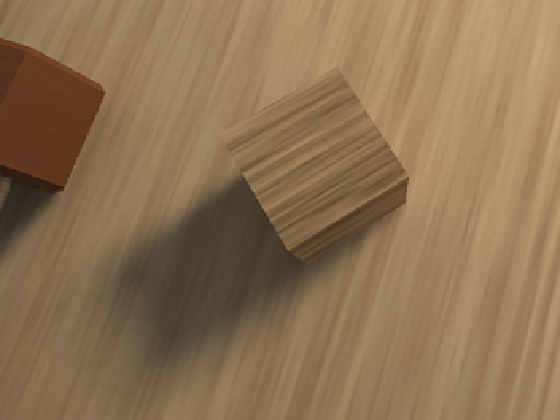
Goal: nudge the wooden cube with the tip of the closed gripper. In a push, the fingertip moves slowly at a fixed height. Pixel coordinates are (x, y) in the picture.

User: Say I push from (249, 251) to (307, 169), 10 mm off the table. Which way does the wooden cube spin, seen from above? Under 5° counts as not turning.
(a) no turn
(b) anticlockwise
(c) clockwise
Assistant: c
